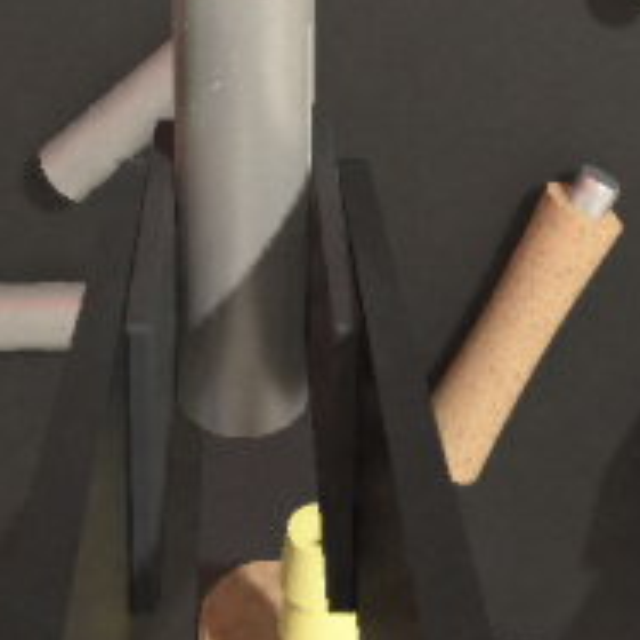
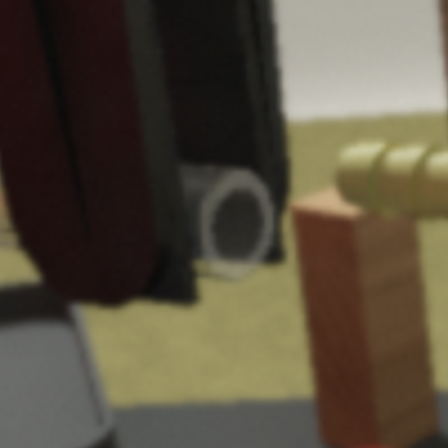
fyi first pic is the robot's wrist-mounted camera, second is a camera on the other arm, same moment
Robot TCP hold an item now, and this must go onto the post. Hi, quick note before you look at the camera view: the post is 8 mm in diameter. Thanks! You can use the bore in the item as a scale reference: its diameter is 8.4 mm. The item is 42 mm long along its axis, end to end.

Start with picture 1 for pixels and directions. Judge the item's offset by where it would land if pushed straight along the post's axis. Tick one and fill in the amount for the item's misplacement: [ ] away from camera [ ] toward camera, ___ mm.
Away from camera, 4 mm

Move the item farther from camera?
No

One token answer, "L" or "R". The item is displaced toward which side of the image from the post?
L
